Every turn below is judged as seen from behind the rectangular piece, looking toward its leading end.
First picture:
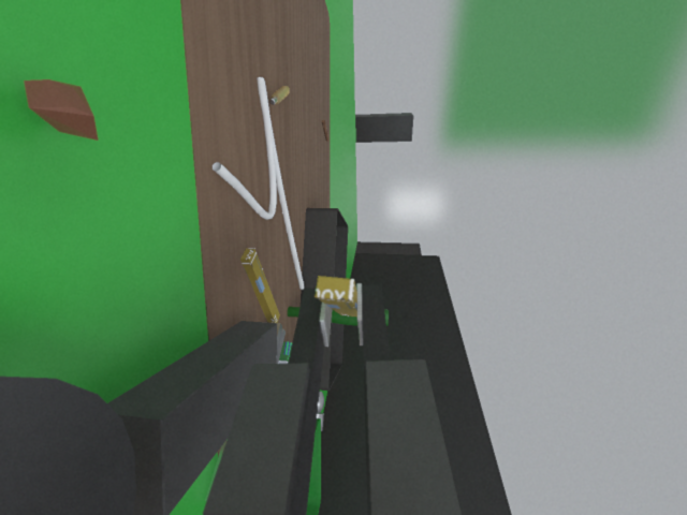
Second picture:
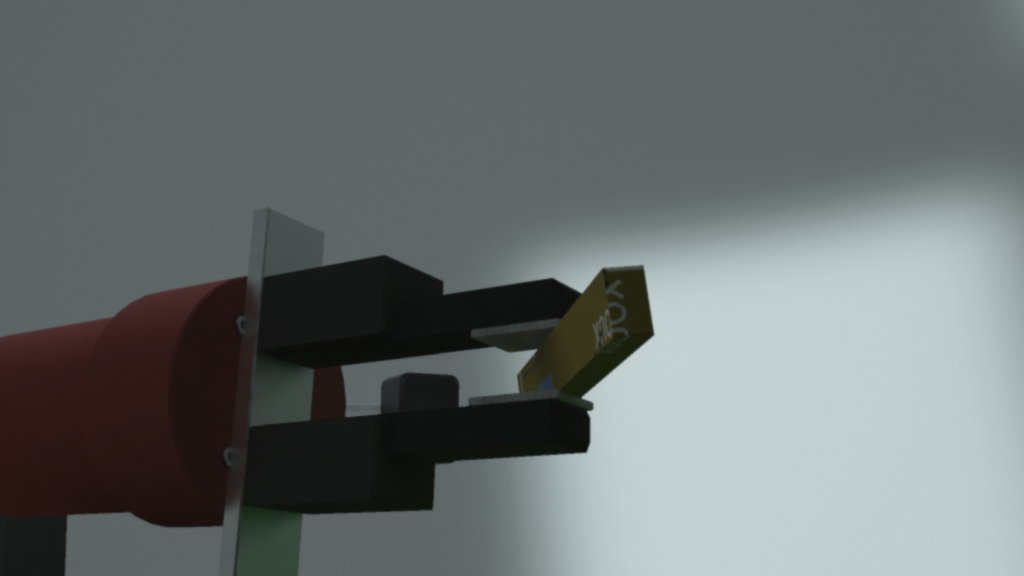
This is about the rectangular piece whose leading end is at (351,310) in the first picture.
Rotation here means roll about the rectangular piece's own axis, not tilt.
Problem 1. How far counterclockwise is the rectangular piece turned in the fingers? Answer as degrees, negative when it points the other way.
-8
